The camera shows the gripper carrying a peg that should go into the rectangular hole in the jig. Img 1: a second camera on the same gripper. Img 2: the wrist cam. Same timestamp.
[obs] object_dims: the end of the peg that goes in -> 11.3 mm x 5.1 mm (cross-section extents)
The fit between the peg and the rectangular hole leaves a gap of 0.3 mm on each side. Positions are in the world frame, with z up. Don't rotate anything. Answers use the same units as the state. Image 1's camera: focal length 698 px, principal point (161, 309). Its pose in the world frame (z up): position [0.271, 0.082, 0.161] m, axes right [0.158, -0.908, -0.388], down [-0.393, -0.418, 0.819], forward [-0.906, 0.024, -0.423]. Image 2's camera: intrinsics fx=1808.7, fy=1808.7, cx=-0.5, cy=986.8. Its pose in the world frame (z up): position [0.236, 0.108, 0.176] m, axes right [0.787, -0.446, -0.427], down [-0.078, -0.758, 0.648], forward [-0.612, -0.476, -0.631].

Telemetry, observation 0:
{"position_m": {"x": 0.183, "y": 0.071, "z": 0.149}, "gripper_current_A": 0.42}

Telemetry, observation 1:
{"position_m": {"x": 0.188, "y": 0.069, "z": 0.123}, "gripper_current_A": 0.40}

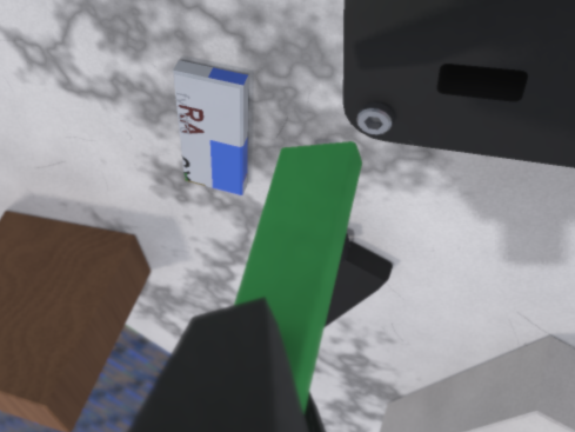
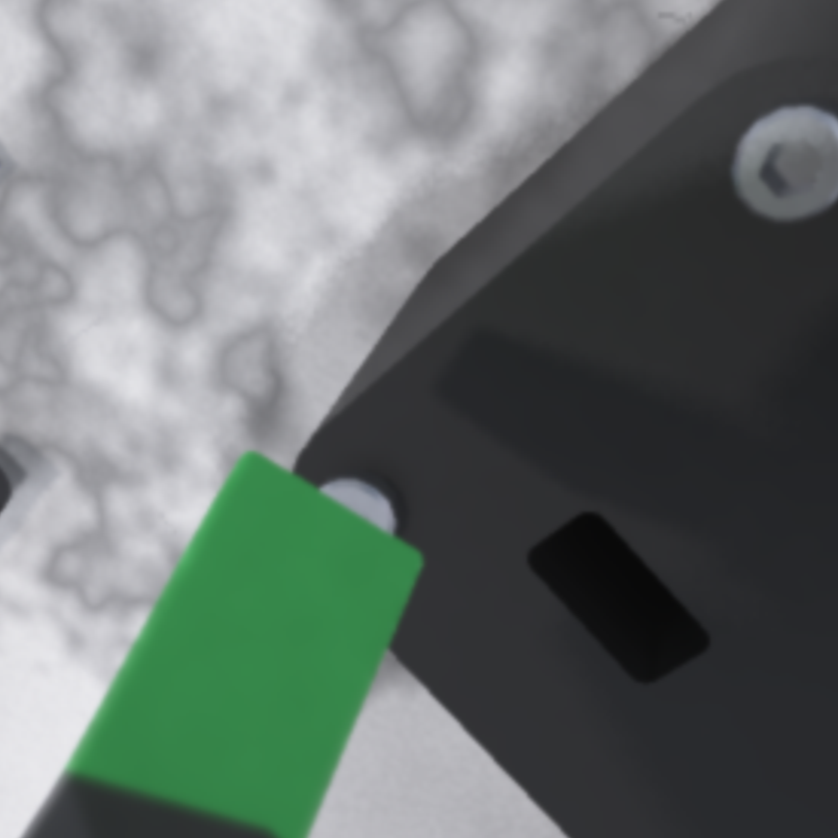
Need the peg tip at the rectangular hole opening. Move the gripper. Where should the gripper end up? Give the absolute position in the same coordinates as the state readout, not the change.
{"x": 0.196, "y": 0.052, "z": 0.105}

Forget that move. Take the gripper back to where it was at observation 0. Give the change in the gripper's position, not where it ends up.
{"x": -0.005, "y": 0.002, "z": 0.026}
